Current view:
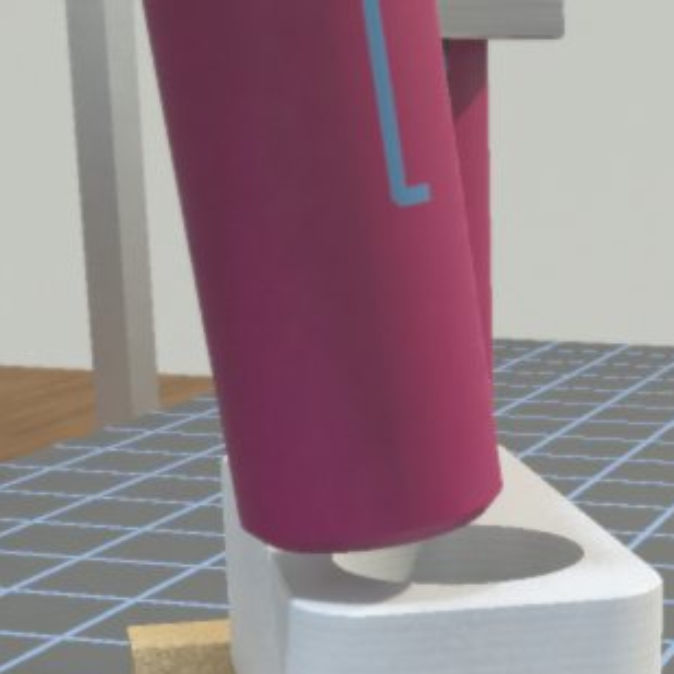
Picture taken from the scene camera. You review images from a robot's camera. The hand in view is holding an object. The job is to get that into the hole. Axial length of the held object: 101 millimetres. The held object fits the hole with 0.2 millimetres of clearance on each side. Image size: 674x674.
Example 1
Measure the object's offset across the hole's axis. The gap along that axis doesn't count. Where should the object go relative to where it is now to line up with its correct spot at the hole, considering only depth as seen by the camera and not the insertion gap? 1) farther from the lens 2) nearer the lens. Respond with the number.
1
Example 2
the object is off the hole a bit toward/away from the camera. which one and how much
toward, 9.8 mm
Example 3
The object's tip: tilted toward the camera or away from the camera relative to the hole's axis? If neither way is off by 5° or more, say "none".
none
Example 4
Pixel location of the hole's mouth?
(459, 552)
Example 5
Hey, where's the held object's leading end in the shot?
(375, 519)
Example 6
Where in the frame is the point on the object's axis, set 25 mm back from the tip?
(339, 297)
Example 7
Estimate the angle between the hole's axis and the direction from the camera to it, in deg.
76
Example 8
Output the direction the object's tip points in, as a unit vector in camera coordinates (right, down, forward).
[0.10, 0.94, 0.34]
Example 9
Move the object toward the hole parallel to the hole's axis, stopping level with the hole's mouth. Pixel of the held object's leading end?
(377, 575)
